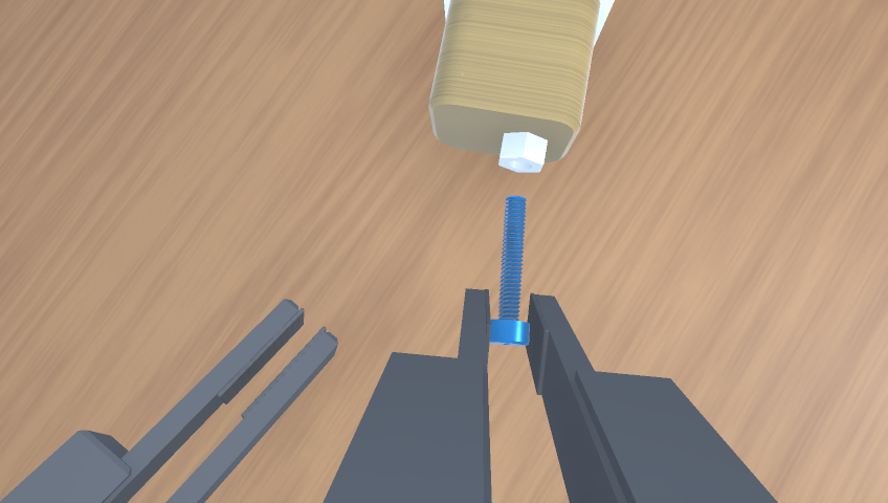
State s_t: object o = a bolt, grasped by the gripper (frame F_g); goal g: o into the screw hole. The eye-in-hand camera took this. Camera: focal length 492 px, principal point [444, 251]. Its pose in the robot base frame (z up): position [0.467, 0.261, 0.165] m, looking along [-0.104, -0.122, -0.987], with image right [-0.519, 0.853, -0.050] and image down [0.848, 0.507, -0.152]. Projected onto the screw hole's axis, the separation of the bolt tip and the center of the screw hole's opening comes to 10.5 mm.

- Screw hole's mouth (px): [520, 165]
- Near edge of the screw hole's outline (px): [520, 161]
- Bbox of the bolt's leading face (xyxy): [505, 195, 526, 202]
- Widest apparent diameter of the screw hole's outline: 24 px
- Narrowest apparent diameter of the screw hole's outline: 8 px
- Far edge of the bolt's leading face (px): [515, 202]
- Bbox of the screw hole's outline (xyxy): [508, 160, 532, 169]
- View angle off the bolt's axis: 70 deg
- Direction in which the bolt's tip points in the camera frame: [0.09, -0.97, 0.23]
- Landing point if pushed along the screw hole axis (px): [522, 163]
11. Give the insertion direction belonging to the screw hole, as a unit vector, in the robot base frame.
[-0.94, -0.35, 0.00]
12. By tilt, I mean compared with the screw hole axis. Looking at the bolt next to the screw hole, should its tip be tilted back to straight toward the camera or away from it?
Its tip should be tilted back toward the camera.
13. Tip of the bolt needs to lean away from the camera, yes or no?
No
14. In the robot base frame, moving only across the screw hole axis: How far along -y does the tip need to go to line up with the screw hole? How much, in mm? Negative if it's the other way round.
0.4
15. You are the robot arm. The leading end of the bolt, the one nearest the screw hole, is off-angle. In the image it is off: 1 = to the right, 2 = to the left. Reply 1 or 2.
2
